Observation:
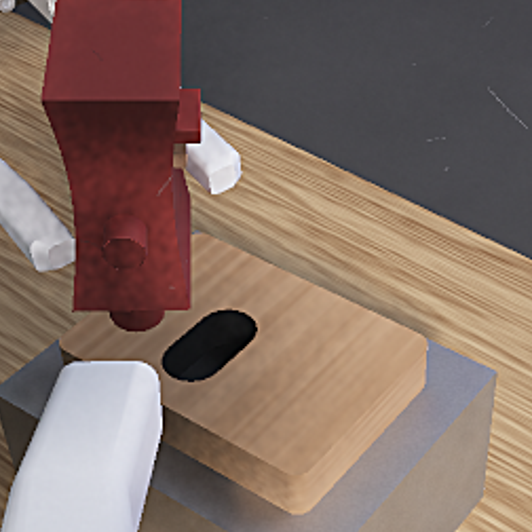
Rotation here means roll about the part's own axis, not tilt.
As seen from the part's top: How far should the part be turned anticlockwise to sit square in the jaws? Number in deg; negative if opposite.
31
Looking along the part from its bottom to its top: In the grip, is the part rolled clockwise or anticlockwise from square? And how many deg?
Anticlockwise, 31 deg
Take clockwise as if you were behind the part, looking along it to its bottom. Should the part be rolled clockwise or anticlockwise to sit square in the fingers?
Anticlockwise
